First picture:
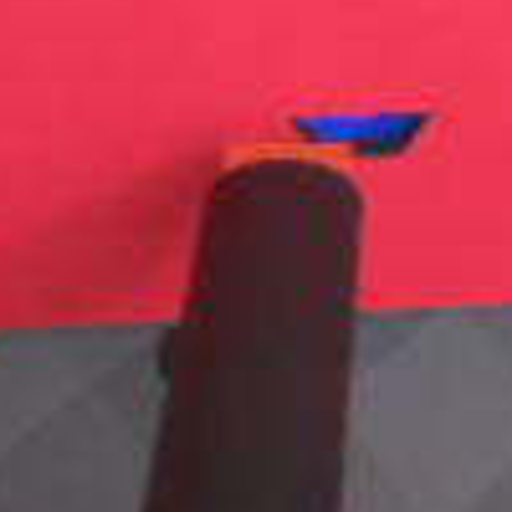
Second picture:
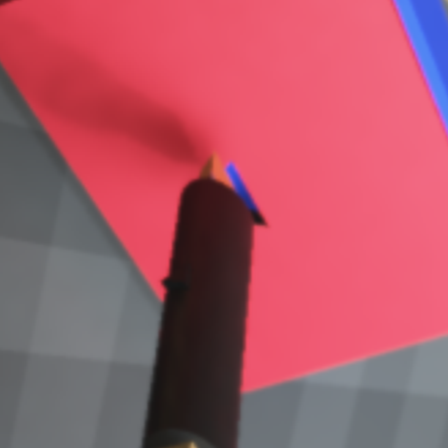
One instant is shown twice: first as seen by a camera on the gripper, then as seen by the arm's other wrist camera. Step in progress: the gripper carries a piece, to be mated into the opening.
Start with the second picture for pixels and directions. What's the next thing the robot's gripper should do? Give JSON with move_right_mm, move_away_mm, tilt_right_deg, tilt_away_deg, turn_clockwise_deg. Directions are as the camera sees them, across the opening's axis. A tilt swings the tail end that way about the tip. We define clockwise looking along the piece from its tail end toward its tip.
{"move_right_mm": 1.5, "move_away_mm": 3.9, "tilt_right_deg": 2, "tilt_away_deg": 5, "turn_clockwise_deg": 0}
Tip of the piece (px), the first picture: (290, 156)
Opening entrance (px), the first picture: (360, 136)
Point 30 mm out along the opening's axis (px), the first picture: (391, 456)
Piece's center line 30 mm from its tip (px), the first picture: (244, 491)
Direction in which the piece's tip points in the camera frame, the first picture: [0.00, -0.44, 0.90]
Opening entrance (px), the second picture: (236, 199)
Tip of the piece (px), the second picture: (220, 184)
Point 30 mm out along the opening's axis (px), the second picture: (228, 440)
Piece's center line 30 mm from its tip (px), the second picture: (194, 410)
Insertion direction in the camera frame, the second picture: [-0.02, -0.77, 0.63]
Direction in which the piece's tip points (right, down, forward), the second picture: [0.01, -0.72, 0.70]
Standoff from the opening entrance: 2.7 mm
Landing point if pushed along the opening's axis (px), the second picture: (221, 165)
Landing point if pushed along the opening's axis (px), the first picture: (289, 133)
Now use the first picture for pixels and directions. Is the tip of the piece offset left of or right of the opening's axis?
Left
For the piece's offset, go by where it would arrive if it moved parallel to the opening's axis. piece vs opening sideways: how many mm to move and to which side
4.2 mm, right
